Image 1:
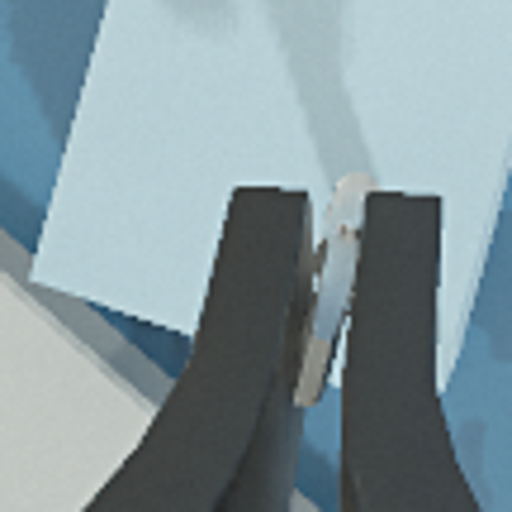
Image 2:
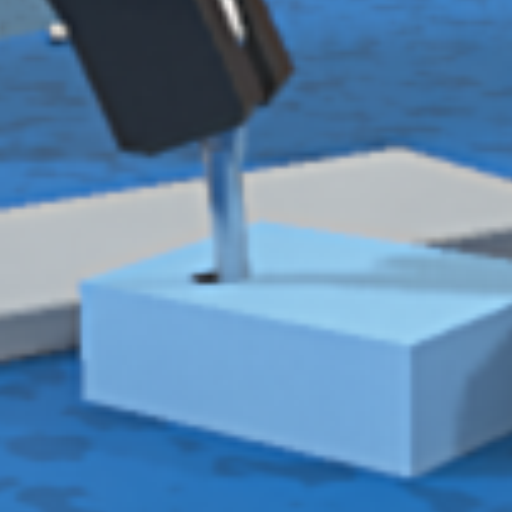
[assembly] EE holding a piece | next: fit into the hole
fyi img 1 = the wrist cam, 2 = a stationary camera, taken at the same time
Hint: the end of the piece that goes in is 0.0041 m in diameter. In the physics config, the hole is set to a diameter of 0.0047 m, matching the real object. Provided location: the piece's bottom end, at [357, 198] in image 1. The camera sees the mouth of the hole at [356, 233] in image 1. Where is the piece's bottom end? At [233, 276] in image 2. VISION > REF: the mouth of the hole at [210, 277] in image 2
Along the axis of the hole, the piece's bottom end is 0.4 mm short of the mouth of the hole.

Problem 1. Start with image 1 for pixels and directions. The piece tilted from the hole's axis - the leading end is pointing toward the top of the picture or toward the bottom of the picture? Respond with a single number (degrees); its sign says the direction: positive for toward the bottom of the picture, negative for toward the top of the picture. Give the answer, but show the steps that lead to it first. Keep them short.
Leading end at [357, 198]
30 mm back along its center line: [323, 332]
If it were straight, that would be at [255, 327]
The difference has a component of 4.2 px toward the bottom of the picture
At about 16.59 px/mm, that's 4.2 / 16.59 = 0.3 mm
Its rear end leans asin(0.3 / 30) = 1° that way, so its leading end points toward the top of the picture
Answer: -1
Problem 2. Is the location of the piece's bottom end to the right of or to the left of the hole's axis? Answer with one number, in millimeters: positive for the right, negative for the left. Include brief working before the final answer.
Leading end at [357, 198], hole at [356, 233]
Gap along the axis ≈ 0.4 mm
Pushed straight in, it lands at [358, 197]
Its miss has a component of 2.1 px to the right
Scale that way ≈ 12.23 px/mm
Offset = 2.1 / 12.23 = 0.2 mm
Answer: 0.2
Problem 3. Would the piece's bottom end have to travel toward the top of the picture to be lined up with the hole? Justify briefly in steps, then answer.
Leading end at [357, 198], hole at [356, 233]
Gap along the axis ≈ 0.4 mm
Pushed straight in, it lands at [358, 197]
Its miss has a component of 36.8 px toward the top of the picture
Scale that way ≈ 12.77 px/mm
Offset = 36.8 / 12.77 = 2.9 mm
Answer: no
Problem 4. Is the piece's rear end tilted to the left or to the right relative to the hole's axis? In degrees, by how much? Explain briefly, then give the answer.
Leading end at [357, 198]
30 mm back along its center line: [323, 332]
If it were straight, that would be at [255, 327]
The difference has a component of 66.9 px to the right
At about 15.75 px/mm, that's 66.9 / 15.75 = 4.2 mm
Its rear end leans asin(4.2 / 30) = 8° that way, so its leading end points to the left
Answer: 8° right
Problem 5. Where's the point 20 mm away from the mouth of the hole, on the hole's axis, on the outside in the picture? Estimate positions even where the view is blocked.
[294, 317]
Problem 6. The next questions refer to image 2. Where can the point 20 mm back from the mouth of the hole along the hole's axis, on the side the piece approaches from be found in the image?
[206, 110]
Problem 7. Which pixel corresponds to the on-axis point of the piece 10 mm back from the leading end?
[225, 196]
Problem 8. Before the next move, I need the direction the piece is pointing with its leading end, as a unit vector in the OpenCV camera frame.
[0.15, 0.92, 0.35]
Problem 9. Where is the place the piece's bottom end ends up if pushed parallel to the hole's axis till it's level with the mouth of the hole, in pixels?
[233, 280]
